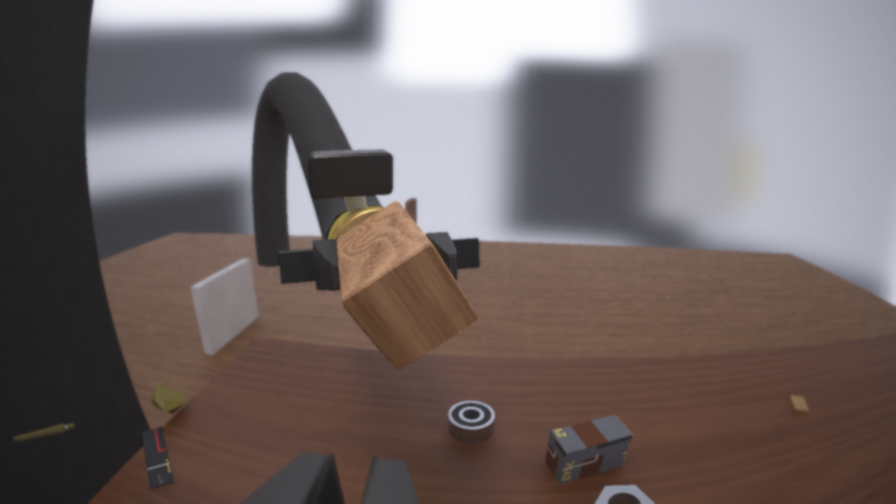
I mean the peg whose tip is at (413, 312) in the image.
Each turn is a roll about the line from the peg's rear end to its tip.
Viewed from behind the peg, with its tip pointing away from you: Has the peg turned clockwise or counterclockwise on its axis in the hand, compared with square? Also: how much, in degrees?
31° clockwise
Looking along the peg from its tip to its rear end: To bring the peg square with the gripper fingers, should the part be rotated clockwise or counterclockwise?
clockwise
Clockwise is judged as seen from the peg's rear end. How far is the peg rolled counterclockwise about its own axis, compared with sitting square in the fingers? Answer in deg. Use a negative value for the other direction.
-31
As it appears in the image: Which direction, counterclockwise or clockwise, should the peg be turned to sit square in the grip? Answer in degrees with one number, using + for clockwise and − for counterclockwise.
31
